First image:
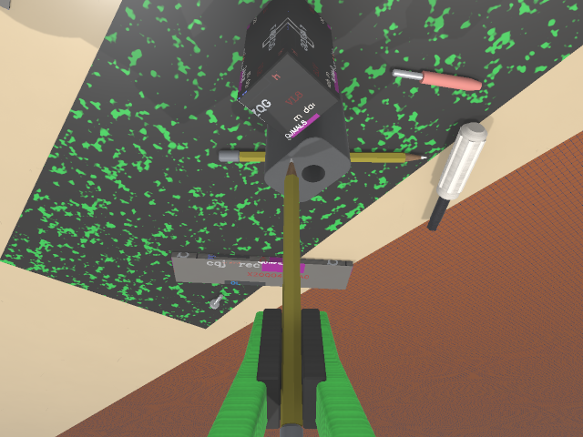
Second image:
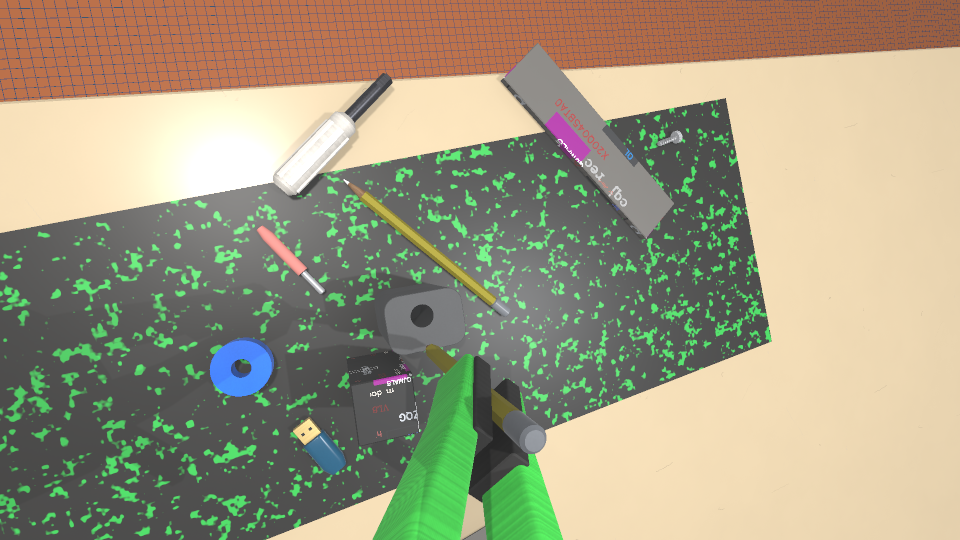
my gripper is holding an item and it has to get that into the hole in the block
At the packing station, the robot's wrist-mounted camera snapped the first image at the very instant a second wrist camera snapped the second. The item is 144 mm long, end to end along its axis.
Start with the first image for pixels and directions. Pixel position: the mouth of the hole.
(313, 173)
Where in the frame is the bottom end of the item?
(291, 158)
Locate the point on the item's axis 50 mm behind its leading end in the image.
(291, 233)
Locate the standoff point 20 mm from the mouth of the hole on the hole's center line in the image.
(314, 200)
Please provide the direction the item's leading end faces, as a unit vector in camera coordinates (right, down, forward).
[0.00, -0.75, 0.66]
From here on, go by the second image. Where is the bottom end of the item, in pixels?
(426, 345)
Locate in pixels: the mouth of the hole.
(422, 315)
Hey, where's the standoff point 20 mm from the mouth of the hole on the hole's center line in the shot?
(429, 320)
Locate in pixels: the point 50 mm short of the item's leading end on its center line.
(447, 364)
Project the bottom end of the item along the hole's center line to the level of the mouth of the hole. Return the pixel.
(426, 345)
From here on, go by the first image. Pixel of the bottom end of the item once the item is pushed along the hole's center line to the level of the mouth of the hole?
(291, 157)
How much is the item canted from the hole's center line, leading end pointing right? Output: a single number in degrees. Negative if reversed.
0
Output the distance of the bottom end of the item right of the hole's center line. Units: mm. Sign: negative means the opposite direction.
-11.3
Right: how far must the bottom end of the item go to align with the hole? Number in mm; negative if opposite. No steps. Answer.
11.3
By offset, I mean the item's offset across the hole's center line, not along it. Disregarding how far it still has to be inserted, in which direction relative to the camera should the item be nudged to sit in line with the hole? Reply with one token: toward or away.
away
